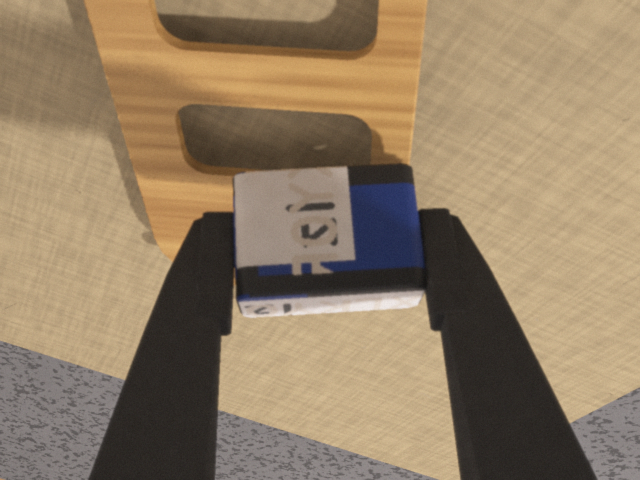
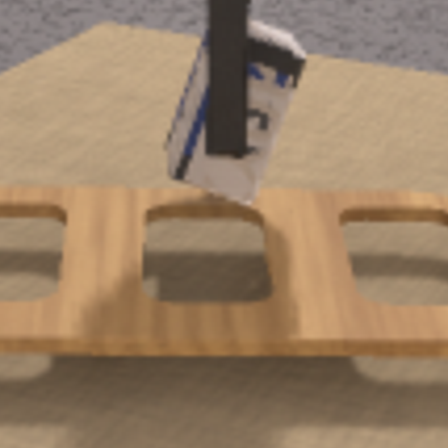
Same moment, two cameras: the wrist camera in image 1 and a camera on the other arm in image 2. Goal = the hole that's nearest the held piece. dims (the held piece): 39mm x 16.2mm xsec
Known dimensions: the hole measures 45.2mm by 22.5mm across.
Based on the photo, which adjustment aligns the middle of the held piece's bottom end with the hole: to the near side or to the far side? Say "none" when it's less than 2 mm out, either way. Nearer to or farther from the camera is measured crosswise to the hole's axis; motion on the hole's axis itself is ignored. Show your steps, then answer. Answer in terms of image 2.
Image 2: leading end at [207, 173], hole at [205, 250]
Image 1: leading end at [322, 182], hole at [274, 146]
Let g be the gap along the axis, d the offset away from image 2's camera, and s the offset to the right in image 2
s ≈ -0.1 mm
In image 2 it looks 14.2 mm out along the axis: 0.92 g + 0.39 d = 14.2
In image 1 it looks 12.3 mm across the axis (right is positive): 0.98 d + 0.19 s = 12.3
Solving: g = 10.1 mm, d = 12.6 mm
=> near side

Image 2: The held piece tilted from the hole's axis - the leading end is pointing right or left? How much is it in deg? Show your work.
Leading end at [207, 173]
20 mm back along its center line: [244, 71]
If it were straight, that would be at [209, 69]
The difference has a component of 34.6 px right
At about 5.52 px/mm, that's 34.6 / 5.52 = 6.3 mm
Its tail end leans asin(6.3 / 20) = 18° that way, so its leading end points left
=> left, 18°

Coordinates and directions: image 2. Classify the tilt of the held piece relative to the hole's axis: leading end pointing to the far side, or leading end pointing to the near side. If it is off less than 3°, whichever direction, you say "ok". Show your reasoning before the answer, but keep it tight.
If it were straight, the held piece would be seen about 69° from end-on
It's seen about 81° from end-on
Its tail end leans 81 - 69 = 12° to the far side, so its leading end points to the near side
=> near side

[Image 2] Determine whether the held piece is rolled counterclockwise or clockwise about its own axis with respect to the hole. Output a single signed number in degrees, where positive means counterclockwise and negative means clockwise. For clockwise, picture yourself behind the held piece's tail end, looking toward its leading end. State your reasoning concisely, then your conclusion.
Across its leading end, its midline runs from [168, 159] to [245, 186]
Matched to the hole, that would run from [168, 160] to [245, 186]
So it's rolled about 2° clockwise
=> -2
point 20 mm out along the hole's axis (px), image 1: [259, 209]
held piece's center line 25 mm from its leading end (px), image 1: [330, 289]
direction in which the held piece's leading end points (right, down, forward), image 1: [-0.07, -0.93, 0.35]
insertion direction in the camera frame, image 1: [0.12, -0.77, 0.63]
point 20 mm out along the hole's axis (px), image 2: [208, 145]
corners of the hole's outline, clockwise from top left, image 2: [144, 203], [261, 205], [275, 303], [142, 302]
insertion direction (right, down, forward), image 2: [-0.03, 0.93, 0.37]
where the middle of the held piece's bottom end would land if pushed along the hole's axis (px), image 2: [205, 224]
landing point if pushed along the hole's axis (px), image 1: [327, 151]
